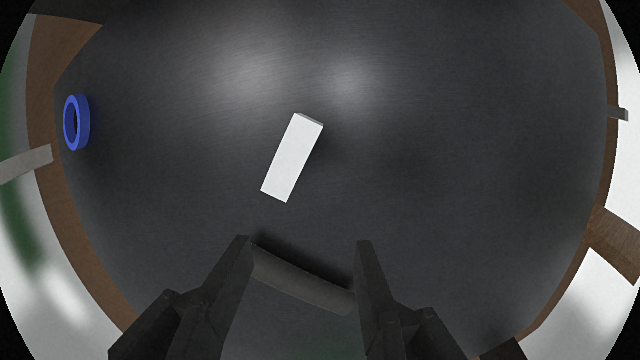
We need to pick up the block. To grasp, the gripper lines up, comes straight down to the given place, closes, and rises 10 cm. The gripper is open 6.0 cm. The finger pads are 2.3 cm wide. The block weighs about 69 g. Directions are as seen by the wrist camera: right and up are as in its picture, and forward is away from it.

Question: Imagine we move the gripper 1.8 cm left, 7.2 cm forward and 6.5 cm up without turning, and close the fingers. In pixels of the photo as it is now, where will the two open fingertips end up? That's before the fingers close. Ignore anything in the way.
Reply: (257, 155) and (322, 156)

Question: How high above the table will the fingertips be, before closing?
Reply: 2.6 cm

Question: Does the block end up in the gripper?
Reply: Yes.
